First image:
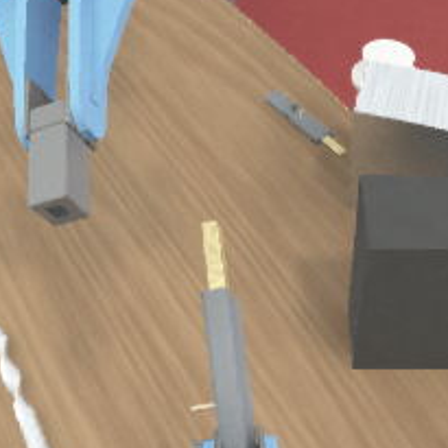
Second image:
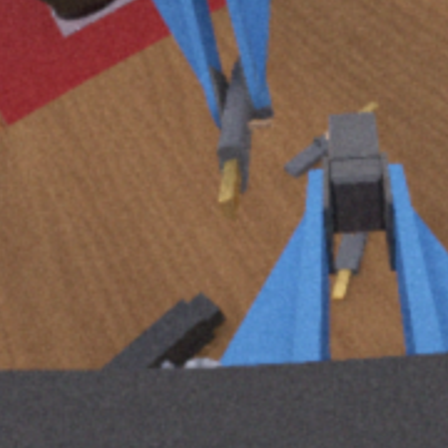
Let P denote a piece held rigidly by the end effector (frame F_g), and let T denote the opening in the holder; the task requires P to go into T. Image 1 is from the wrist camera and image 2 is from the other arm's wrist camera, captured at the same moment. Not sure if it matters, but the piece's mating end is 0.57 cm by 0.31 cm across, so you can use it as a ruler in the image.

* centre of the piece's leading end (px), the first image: (211, 226)
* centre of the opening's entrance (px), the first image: (59, 212)
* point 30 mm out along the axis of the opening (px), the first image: (62, 357)
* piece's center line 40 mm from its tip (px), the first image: (235, 417)
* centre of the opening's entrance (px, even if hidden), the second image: (353, 138)
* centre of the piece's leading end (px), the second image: (227, 209)
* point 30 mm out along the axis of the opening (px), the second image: (349, 76)
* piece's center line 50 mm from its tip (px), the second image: (240, 105)
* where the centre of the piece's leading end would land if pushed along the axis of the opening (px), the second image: (226, 217)
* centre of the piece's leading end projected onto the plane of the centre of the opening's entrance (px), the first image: (210, 214)

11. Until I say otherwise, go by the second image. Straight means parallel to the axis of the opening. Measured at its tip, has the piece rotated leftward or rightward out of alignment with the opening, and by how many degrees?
Rightward, 2°

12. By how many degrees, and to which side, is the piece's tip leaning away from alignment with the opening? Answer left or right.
2 degrees, right

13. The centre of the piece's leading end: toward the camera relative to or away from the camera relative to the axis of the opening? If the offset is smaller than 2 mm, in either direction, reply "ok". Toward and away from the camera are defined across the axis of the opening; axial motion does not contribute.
away

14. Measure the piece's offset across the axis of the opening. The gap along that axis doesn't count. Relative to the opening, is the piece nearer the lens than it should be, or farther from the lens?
Farther
